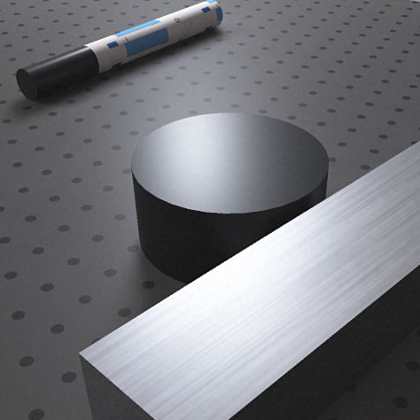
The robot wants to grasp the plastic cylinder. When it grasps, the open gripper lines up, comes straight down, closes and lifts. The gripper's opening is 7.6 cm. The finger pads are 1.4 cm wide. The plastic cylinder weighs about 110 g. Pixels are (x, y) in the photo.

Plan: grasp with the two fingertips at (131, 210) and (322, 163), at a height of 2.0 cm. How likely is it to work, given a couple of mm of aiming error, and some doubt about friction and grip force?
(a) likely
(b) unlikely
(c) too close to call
a
